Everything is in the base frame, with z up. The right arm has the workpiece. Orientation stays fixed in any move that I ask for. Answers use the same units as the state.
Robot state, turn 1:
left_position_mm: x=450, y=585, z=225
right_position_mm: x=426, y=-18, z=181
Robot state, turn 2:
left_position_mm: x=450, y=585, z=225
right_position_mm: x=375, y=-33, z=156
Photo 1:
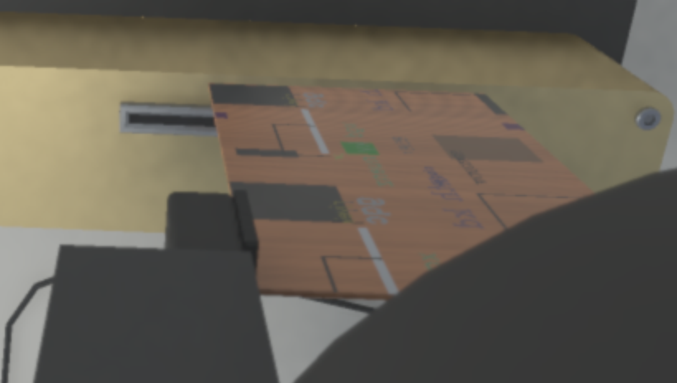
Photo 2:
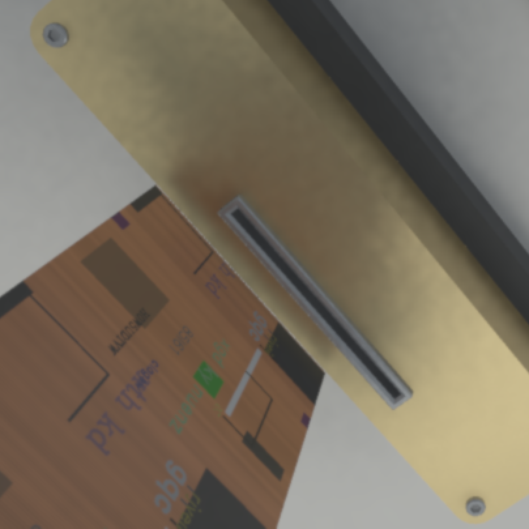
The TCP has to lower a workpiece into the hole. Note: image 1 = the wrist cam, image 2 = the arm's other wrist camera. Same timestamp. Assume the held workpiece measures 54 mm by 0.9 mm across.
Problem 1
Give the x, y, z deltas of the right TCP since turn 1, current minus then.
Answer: x=-51, y=-15, z=-25
